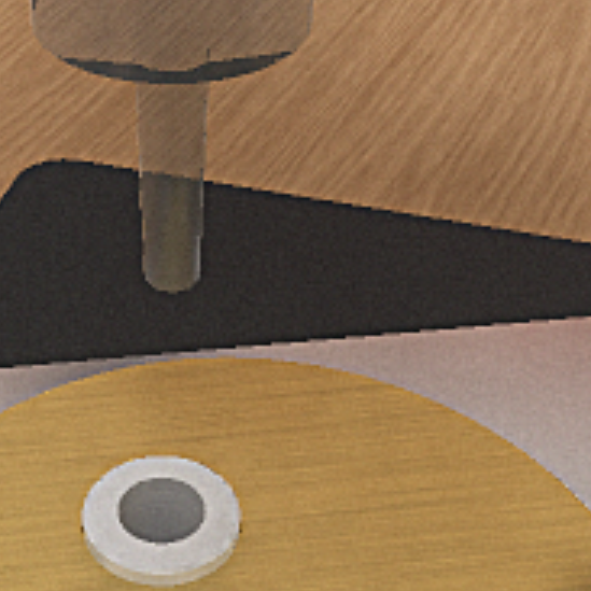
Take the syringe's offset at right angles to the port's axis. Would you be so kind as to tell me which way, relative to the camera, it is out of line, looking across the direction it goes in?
Away from the camera

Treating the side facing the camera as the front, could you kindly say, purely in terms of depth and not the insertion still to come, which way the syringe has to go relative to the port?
Toward the front

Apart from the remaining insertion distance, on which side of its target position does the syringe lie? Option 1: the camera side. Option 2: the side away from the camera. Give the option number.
2

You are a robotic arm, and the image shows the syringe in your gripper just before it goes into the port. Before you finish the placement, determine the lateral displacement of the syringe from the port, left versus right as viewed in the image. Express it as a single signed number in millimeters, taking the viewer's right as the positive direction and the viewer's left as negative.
+0.8 mm
